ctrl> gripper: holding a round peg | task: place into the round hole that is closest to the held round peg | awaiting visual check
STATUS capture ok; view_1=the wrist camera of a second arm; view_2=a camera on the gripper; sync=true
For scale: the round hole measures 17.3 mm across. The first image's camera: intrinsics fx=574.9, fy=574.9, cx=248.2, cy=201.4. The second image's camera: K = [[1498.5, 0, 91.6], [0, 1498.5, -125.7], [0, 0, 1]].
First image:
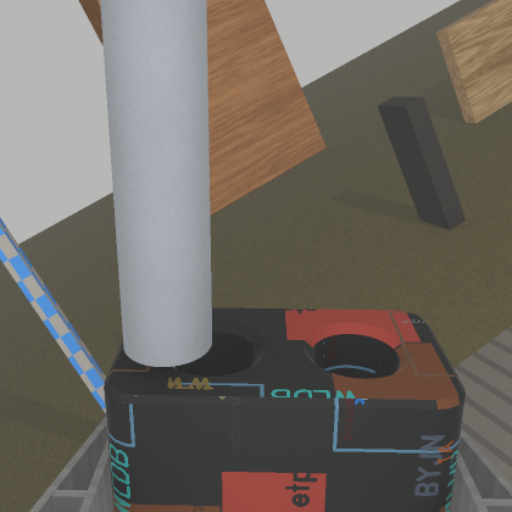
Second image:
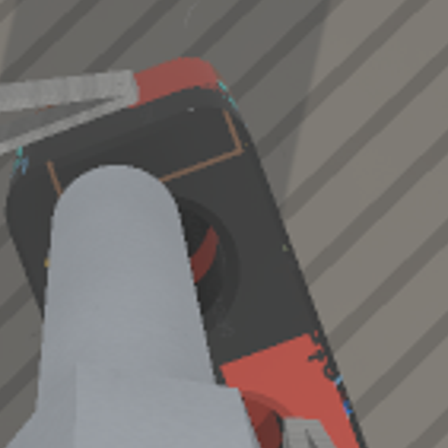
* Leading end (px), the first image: x=168, y=342
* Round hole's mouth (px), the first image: x=213, y=345
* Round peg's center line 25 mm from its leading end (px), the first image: x=163, y=219
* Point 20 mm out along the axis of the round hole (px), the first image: x=211, y=252
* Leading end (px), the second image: x=116, y=228
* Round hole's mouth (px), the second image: x=162, y=271
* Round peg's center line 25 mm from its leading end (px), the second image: x=120, y=291
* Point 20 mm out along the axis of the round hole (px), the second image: x=170, y=324
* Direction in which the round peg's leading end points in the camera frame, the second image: [0.00, -0.05, 1.00]
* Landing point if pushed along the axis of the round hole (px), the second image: x=115, y=222
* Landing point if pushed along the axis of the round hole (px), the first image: x=168, y=354

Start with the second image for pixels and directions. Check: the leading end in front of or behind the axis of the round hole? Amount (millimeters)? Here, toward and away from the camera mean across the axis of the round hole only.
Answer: 7.2 mm in front

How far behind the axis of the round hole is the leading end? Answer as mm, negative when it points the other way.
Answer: -7.2

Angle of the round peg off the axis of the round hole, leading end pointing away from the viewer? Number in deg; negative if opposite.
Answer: 0

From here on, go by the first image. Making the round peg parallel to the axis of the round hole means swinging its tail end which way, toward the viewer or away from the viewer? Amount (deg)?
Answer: 0°

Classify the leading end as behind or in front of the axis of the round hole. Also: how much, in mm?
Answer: 2.3 mm in front
